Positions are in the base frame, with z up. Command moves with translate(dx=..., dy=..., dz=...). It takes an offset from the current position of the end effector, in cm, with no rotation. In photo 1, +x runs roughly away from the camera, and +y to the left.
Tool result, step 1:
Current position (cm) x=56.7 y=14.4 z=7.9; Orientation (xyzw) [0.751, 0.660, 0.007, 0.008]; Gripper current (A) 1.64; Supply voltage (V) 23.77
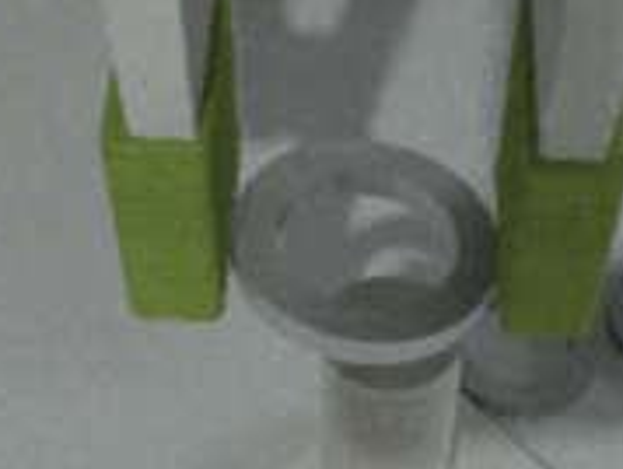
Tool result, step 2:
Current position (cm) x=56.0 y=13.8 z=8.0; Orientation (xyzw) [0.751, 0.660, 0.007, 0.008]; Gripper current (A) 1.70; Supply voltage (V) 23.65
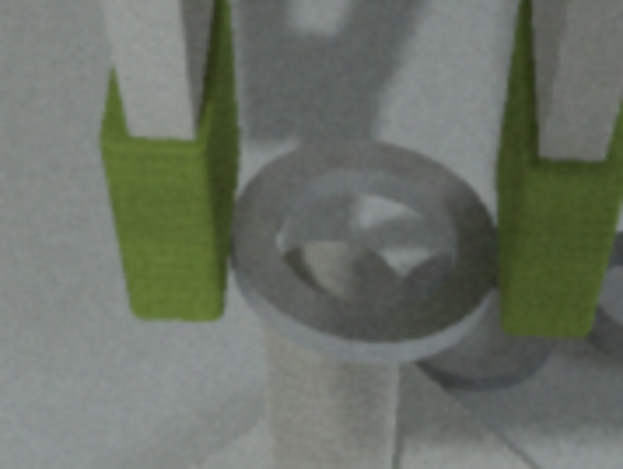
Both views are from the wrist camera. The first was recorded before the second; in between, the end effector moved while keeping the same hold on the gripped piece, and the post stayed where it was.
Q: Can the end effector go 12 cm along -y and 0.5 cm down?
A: translate(dx=0.0, dy=-12.0, dz=-0.5)
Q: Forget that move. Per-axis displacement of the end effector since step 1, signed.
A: x=-0.7 y=-0.6 z=0.1
